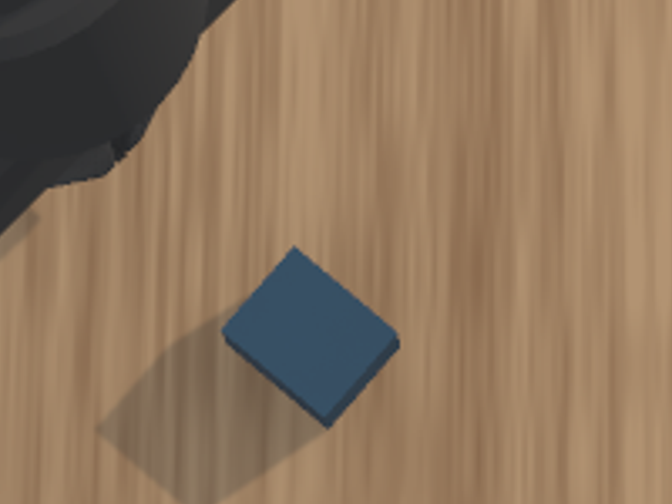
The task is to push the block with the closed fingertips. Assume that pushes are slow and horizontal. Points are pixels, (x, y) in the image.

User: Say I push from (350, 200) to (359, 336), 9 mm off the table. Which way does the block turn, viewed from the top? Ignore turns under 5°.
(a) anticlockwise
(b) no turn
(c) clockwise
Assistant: c
